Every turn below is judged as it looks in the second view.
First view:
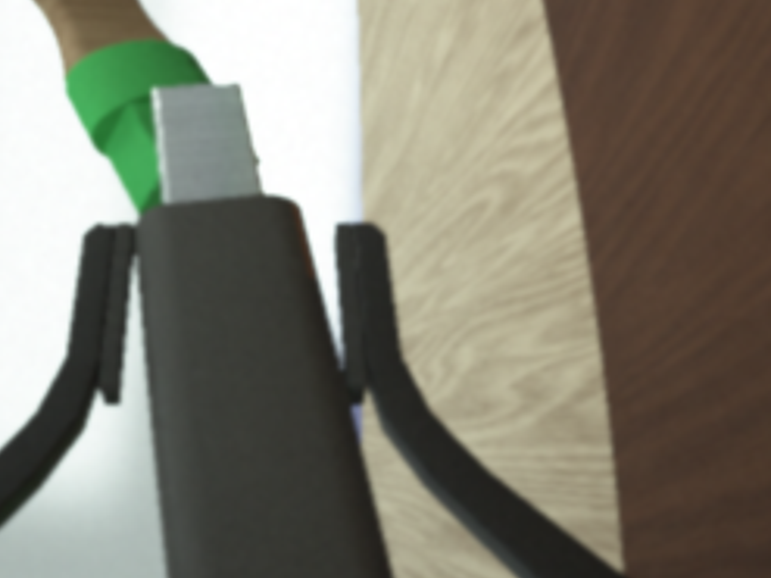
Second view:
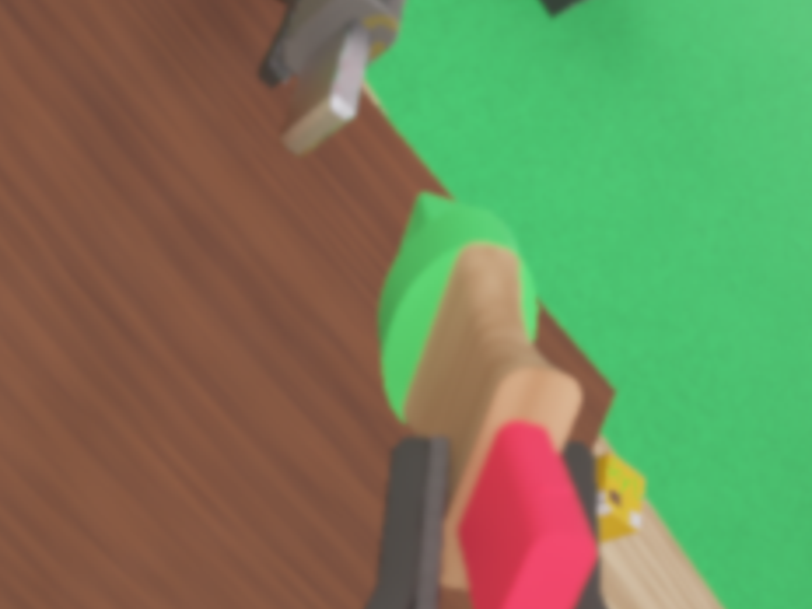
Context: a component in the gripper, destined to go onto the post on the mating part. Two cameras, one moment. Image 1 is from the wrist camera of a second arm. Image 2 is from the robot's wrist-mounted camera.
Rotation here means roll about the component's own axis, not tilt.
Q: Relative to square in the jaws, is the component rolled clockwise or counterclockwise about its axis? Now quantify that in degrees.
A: clockwise, 18 degrees
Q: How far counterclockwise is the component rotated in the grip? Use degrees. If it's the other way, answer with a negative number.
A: -18
